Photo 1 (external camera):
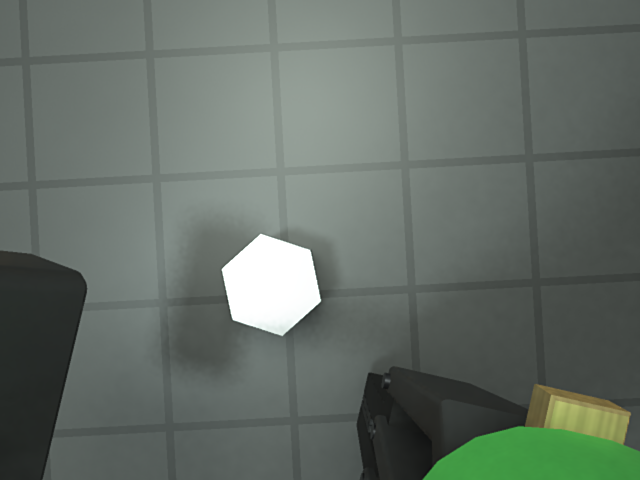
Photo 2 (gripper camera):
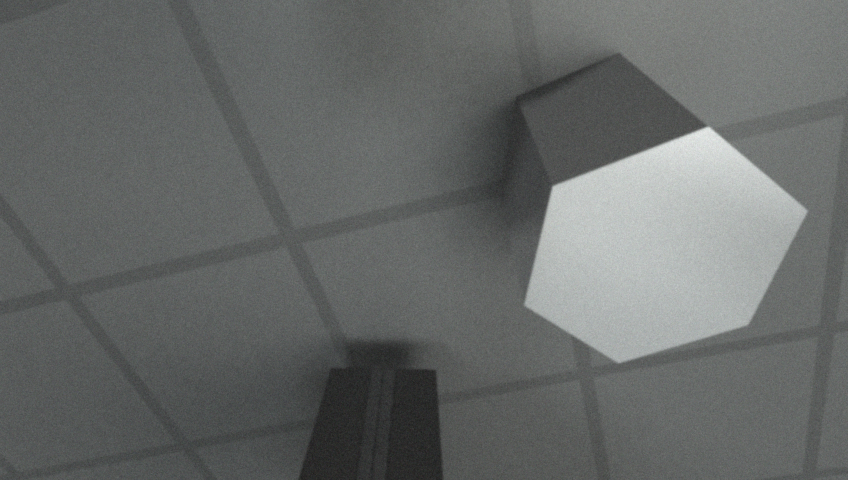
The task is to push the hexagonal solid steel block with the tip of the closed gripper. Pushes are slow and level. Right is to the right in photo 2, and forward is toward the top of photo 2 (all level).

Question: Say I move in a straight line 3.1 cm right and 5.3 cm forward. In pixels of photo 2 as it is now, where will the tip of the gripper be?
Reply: (555, 187)

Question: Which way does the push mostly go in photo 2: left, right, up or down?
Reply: up

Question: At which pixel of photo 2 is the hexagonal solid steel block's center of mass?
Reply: (618, 197)

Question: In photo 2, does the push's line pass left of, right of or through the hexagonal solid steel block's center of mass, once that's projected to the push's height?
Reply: Left of it

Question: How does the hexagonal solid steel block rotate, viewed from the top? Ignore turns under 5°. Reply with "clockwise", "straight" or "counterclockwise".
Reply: clockwise
